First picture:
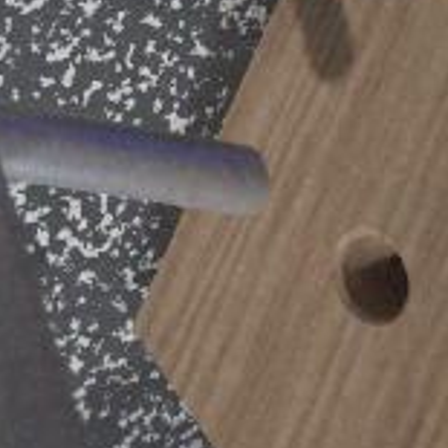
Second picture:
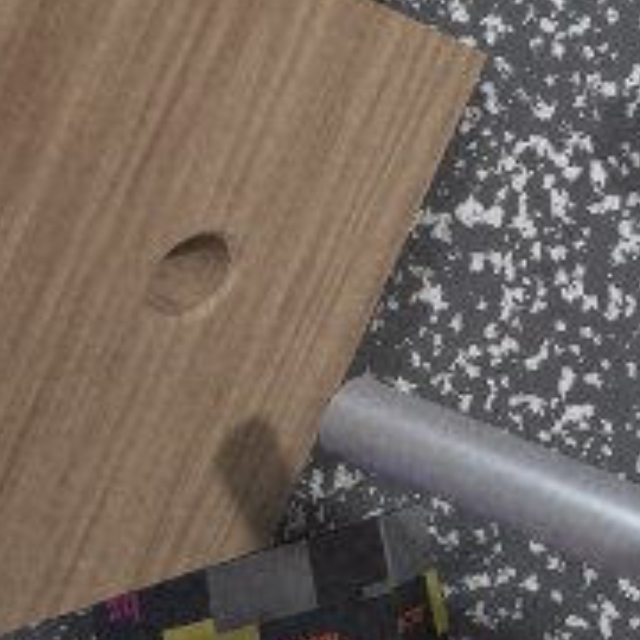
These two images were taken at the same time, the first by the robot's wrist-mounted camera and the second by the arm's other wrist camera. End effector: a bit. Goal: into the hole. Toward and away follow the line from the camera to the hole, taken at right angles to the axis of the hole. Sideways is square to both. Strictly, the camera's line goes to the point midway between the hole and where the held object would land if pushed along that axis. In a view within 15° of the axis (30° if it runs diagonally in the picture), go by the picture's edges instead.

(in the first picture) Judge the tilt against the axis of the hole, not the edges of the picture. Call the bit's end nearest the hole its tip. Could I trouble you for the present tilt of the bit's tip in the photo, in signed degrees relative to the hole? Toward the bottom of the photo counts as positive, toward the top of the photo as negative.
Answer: -7°

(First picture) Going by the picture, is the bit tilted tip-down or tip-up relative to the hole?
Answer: tip-up

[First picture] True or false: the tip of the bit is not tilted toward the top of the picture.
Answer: False

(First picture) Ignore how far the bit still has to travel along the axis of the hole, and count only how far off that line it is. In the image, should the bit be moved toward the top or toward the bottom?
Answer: Bottom

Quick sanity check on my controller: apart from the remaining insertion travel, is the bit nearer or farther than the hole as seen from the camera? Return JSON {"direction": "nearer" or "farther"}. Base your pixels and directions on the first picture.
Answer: {"direction": "farther"}

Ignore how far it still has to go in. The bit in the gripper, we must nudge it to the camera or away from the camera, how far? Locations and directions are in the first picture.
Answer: To the camera, 1.9 mm.

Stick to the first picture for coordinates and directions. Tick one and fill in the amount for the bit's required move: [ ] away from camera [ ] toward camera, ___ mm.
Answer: Toward camera, 1.9 mm

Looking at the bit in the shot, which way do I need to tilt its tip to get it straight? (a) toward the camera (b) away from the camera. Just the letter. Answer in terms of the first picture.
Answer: b

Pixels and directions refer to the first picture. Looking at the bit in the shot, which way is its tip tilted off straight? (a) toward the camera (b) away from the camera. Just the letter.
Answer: a

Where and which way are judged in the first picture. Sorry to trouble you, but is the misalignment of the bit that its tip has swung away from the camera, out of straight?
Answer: No
